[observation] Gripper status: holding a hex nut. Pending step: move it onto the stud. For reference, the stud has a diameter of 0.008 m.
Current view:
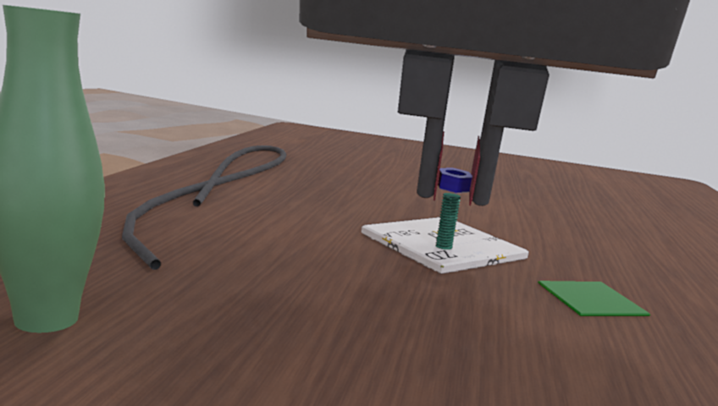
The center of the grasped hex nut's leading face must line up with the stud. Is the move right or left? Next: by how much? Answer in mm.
0.0 mm
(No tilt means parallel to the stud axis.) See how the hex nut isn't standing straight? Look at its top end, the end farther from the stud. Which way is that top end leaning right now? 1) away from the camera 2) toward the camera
2
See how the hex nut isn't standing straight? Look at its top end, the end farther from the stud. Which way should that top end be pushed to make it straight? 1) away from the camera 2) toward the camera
1
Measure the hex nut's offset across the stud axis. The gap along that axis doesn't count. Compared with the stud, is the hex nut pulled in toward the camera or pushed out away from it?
Pulled in
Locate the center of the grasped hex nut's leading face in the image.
(452, 188)
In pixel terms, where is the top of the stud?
(451, 195)
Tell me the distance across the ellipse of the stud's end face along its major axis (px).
18
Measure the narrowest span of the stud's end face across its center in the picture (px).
4
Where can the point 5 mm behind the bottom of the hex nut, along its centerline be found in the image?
(455, 176)
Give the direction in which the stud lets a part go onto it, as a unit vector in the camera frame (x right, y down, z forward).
[-0.11, 0.96, 0.25]
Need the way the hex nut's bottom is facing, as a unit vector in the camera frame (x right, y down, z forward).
[-0.14, 0.94, 0.31]
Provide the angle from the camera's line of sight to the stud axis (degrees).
77
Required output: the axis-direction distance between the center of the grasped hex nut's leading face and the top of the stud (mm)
3.8
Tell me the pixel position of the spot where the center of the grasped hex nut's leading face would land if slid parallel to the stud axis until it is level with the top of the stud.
(451, 197)
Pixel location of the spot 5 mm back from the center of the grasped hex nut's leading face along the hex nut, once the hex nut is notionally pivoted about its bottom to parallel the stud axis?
(454, 176)
